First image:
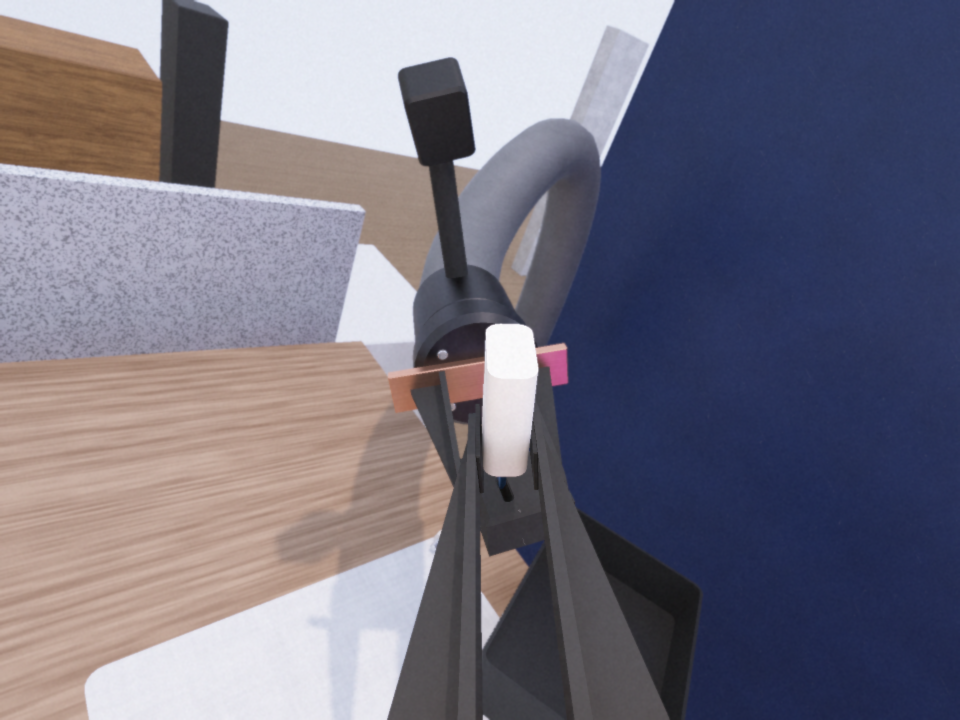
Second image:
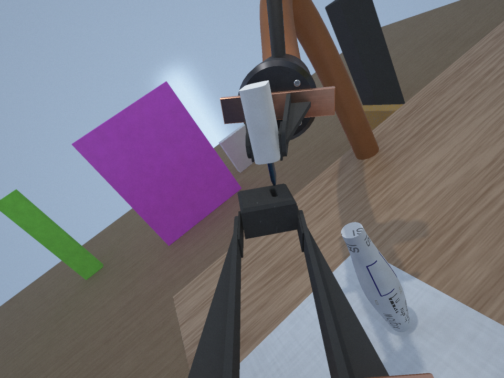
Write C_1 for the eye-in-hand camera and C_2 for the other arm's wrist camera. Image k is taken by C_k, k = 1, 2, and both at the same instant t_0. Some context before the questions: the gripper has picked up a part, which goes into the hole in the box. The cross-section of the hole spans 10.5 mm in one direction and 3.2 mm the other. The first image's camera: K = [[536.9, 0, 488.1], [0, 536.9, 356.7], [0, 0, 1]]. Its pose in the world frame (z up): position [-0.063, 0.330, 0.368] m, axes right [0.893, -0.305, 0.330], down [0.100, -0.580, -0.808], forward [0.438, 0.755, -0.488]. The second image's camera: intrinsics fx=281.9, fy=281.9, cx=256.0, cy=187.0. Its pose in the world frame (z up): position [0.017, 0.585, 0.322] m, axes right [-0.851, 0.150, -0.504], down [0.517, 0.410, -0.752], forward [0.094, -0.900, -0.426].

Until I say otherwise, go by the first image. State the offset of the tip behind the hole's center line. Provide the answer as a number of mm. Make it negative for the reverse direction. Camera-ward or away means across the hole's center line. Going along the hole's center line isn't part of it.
-1.1
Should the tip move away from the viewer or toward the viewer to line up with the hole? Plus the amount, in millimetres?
1.1 mm away
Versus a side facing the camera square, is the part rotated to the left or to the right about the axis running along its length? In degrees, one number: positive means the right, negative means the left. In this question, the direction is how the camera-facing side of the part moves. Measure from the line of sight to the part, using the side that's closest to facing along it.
6
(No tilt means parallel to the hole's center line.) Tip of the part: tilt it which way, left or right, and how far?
5° to the right
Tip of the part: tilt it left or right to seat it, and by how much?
Right by 5°
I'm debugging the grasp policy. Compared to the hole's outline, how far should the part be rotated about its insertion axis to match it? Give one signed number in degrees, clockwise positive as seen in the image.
-15°
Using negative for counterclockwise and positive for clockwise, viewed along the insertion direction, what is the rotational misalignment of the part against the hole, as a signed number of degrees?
+15°
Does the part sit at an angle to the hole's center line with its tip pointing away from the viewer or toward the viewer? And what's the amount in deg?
0°
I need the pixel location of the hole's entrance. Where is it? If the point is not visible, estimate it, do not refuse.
[504, 488]
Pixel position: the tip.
[500, 481]
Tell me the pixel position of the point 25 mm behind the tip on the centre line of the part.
[505, 427]
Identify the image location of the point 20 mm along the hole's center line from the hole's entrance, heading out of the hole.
[502, 448]
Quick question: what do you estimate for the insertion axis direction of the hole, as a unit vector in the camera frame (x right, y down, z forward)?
[0.05, 0.78, 0.62]
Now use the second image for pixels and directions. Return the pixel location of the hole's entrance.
[273, 192]
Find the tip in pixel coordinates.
[274, 183]
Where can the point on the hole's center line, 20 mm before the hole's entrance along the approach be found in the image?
[270, 160]
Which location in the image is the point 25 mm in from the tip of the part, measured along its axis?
[266, 142]
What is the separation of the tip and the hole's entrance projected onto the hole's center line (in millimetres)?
5.2
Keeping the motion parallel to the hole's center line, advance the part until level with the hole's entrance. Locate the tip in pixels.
[275, 191]
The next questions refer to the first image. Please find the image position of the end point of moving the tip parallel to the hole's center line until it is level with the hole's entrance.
[501, 491]
